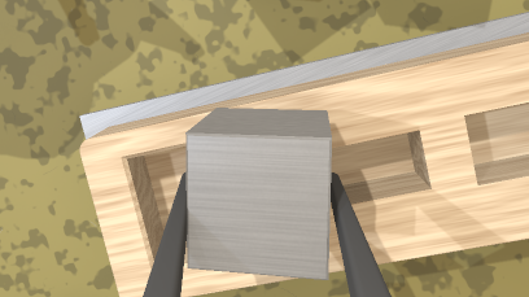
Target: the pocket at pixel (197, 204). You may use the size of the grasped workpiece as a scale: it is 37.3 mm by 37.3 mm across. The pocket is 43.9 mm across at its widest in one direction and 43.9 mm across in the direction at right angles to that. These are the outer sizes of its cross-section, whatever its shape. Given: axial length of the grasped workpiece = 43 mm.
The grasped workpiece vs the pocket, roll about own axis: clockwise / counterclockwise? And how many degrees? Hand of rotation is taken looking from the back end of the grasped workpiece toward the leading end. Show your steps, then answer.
Across its leading end, its midline runs from [218, 160] to [324, 164]
Matched to the pocket, that would run from [220, 171] to [322, 152]
So it's rolled about 13° clockwise
Answer: 13° clockwise
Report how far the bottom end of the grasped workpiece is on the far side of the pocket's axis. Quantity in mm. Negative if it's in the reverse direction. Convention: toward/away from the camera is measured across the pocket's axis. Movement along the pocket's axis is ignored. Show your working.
Leading end at [270, 162], pocket at [197, 204]
Gap along the axis ≈ 7.0 mm
Pushed straight in, it lands at [270, 157]
Its miss has a component of 67.6 px towards the camera
Scale that way ≈ 2.66 px/mm
Offset = 67.6 / 2.66 = 25.4 mm
Answer: -25.4
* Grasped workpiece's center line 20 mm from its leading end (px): [264, 179]
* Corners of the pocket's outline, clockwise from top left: [125, 159], [241, 135], [268, 250], [155, 270]
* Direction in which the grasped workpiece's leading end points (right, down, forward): [0.17, -0.12, 0.98]
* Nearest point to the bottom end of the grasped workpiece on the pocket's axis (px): [193, 211]
